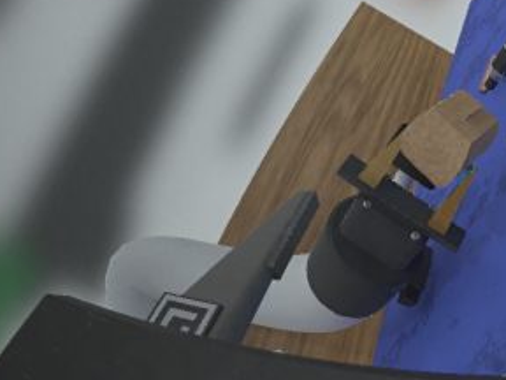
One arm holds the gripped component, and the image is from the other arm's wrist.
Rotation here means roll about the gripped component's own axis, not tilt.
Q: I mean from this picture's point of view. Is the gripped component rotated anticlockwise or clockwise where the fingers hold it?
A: Clockwise
